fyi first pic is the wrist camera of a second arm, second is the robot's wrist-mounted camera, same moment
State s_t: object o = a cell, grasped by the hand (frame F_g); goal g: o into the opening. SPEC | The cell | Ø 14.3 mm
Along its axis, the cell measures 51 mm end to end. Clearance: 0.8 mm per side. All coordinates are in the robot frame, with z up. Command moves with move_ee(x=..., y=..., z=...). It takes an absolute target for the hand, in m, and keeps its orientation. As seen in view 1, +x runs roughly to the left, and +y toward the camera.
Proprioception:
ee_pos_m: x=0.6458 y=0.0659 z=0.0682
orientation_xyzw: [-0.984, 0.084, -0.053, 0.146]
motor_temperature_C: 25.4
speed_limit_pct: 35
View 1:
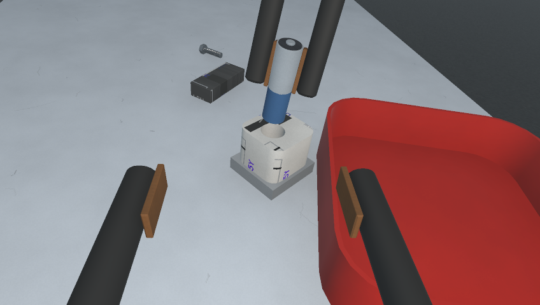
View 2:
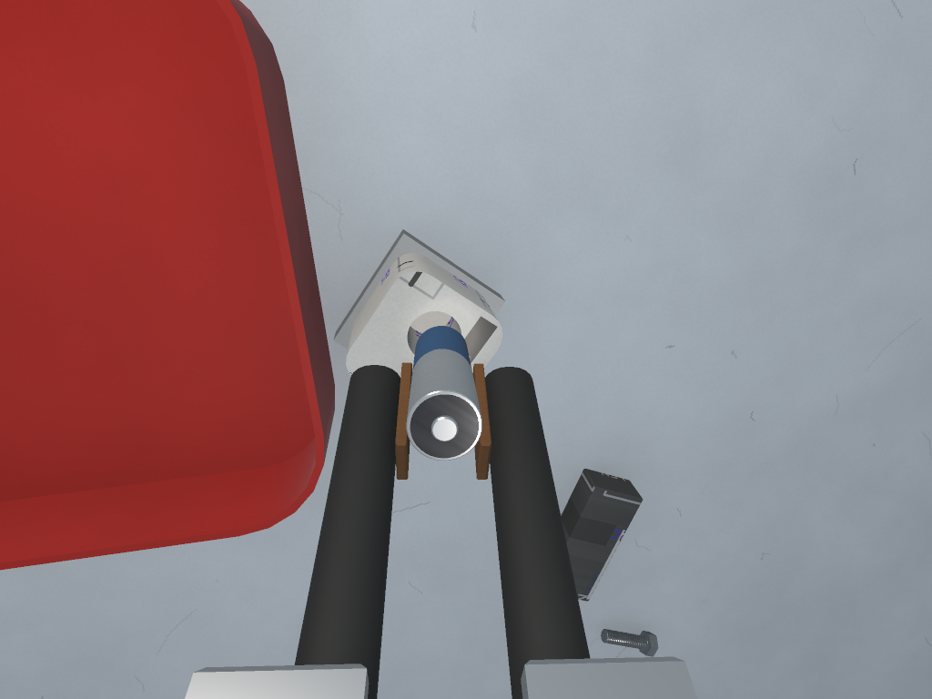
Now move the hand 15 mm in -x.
move_ee(x=0.6308, y=0.0659, z=0.0682)
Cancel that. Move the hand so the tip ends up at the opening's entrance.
move_ee(x=0.6448, y=0.0664, z=0.0580)
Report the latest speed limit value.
35%
